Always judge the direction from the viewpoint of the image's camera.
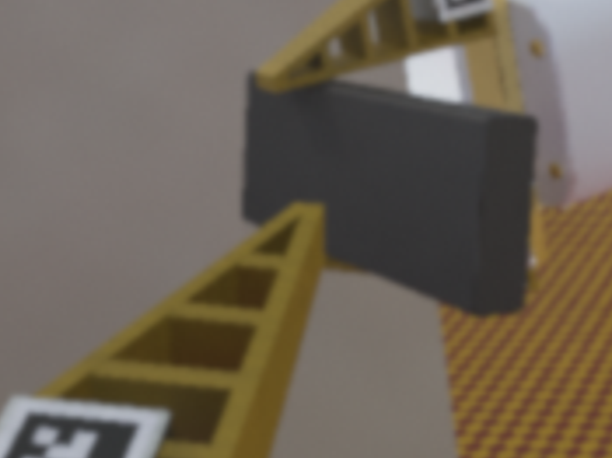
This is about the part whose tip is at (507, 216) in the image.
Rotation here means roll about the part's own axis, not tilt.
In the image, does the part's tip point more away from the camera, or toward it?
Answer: toward

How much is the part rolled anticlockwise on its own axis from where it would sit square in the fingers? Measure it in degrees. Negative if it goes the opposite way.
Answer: -16
